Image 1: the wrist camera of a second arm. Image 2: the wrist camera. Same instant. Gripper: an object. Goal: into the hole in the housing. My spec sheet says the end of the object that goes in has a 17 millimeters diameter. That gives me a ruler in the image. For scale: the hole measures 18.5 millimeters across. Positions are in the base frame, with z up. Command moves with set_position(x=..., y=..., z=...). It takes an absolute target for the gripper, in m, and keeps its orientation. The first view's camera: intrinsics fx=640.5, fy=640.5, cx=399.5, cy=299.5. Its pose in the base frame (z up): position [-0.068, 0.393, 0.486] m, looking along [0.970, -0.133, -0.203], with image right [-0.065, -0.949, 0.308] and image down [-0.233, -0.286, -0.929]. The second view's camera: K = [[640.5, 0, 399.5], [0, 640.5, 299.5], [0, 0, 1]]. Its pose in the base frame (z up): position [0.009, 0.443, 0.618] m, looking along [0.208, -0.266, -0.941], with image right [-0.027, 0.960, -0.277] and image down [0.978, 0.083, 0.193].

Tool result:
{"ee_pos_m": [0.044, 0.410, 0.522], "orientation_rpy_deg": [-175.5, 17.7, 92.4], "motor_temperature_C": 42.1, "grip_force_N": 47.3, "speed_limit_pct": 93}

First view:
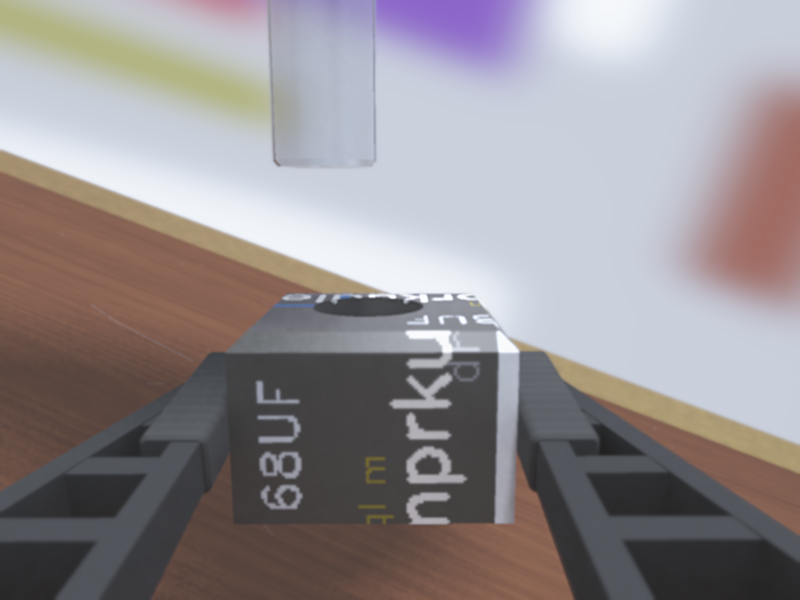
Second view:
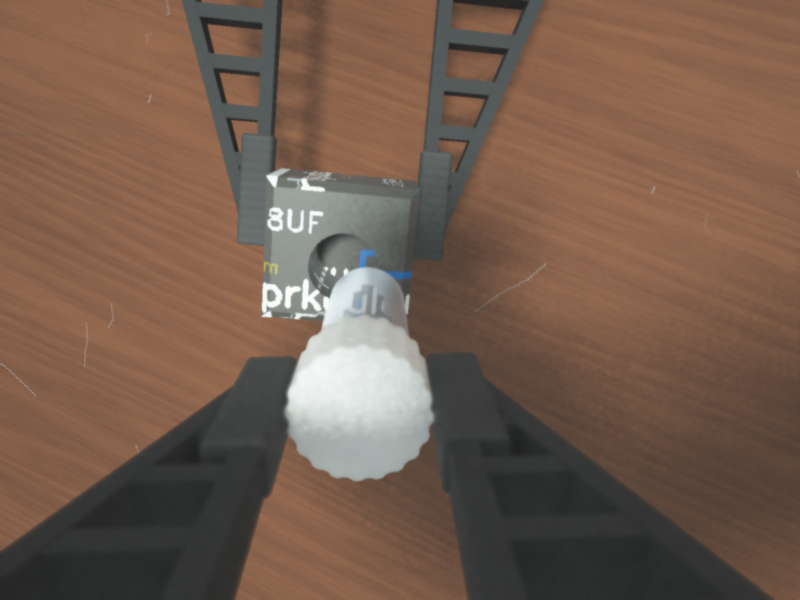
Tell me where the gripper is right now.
[0.044, 0.410, 0.522]
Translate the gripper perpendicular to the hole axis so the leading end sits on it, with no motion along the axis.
set_position(x=0.041, y=0.404, z=0.524)
